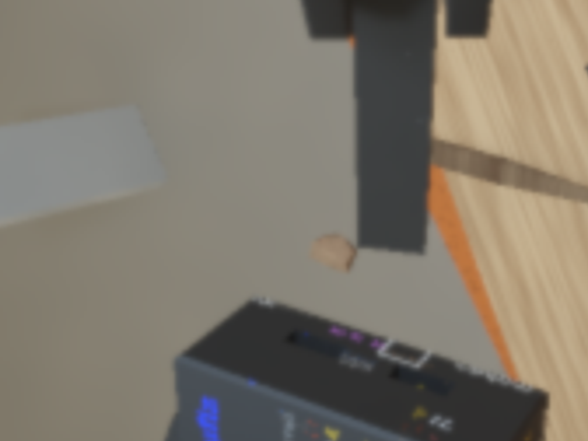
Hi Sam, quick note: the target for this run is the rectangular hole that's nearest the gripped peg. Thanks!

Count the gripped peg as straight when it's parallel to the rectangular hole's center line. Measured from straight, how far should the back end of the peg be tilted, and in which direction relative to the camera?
20.2°, away from the camera

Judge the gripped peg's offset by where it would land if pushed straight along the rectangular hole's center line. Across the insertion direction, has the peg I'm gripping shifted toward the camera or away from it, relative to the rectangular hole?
It has shifted away from the camera.

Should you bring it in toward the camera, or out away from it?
In toward the camera

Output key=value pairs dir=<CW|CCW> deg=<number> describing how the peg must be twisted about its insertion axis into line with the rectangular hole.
dir=CW deg=20.8

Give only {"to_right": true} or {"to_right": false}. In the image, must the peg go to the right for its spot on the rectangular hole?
{"to_right": true}
